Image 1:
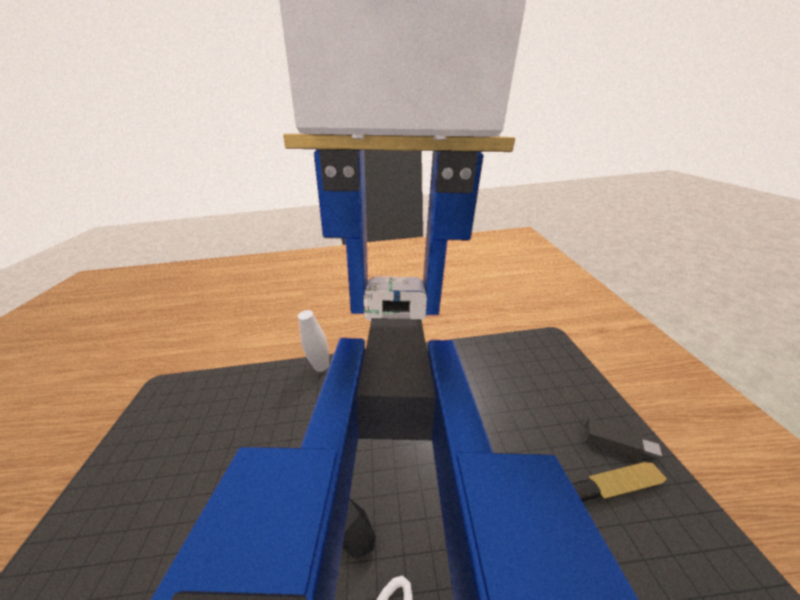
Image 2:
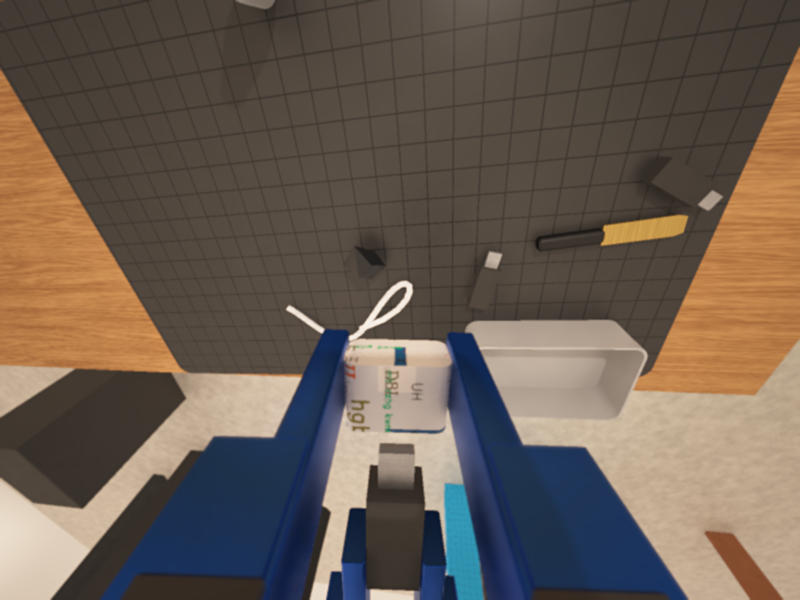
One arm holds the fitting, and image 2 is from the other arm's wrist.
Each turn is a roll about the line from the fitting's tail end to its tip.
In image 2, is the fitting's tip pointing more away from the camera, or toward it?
toward
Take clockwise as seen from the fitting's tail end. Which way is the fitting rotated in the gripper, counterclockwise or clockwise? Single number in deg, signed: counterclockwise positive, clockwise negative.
0.0
